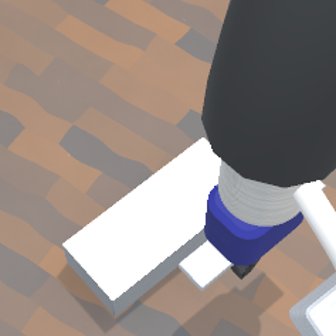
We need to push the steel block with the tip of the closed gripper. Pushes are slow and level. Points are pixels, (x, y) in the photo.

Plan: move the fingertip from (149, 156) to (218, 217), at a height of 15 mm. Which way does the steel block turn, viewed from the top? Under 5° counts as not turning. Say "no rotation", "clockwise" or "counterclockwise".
clockwise
